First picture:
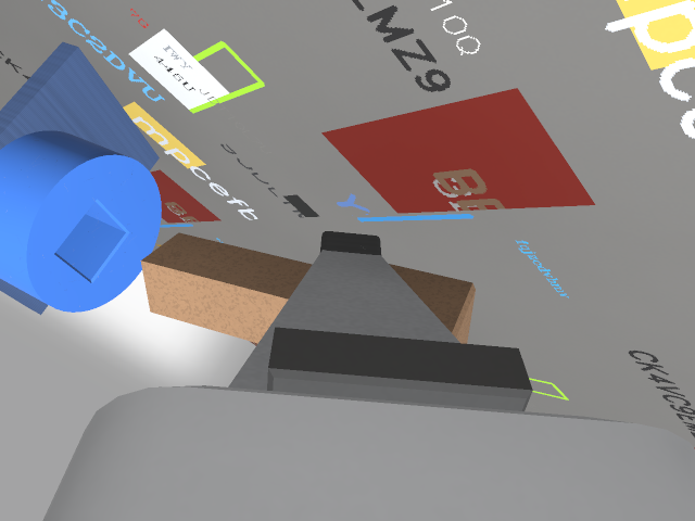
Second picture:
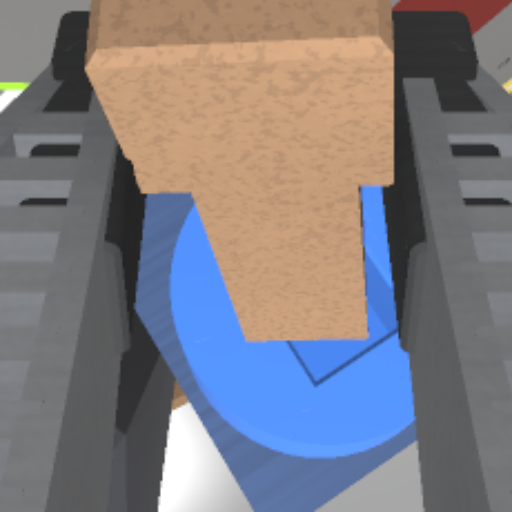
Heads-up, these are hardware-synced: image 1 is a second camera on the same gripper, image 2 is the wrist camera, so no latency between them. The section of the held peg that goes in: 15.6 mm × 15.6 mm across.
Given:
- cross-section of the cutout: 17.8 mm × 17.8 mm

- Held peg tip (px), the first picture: [164, 271]
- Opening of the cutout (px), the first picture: [94, 242]
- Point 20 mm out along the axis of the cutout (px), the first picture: [146, 267]
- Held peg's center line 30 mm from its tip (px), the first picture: [265, 298]
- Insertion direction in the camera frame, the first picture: [-0.86, -0.35, 0.36]
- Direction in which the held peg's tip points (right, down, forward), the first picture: [-0.92, -0.21, 0.32]
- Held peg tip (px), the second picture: [306, 281]
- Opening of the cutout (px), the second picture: [332, 299]
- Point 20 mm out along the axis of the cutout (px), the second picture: [340, 271]
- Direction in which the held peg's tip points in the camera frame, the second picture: [0.10, 0.51, 0.86]
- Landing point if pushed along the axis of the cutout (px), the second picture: [299, 323]
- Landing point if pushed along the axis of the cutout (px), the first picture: [81, 232]
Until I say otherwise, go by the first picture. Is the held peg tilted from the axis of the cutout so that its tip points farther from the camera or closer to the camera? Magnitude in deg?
Closer, 1°
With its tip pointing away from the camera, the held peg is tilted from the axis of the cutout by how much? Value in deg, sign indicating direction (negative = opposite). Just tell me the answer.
-1
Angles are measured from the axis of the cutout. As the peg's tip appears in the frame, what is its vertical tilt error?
Tip tilted down
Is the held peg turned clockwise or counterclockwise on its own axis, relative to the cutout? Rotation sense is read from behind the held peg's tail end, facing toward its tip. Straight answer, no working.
Clockwise
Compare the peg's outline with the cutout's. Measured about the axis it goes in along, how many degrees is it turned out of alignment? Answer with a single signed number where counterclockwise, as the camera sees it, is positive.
-32 degrees
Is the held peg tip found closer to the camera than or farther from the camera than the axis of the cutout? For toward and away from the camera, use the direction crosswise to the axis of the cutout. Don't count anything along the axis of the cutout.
Closer
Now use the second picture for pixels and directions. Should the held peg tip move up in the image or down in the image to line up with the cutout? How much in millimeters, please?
Up, 3.7 mm
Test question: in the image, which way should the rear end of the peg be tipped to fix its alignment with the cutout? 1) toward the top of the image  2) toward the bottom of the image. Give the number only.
2
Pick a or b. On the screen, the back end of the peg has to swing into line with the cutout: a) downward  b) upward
a
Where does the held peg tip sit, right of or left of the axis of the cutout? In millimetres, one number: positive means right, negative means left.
-5.2
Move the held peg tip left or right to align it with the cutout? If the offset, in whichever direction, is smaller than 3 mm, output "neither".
Right
